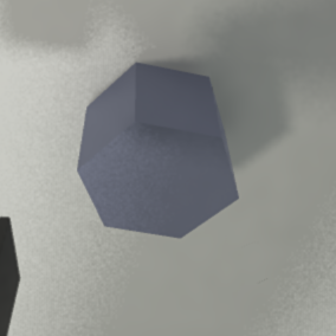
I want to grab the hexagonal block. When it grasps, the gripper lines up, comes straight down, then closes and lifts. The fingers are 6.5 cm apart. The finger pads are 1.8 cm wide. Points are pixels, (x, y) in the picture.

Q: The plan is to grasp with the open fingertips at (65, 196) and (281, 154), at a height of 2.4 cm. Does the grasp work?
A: Yes.
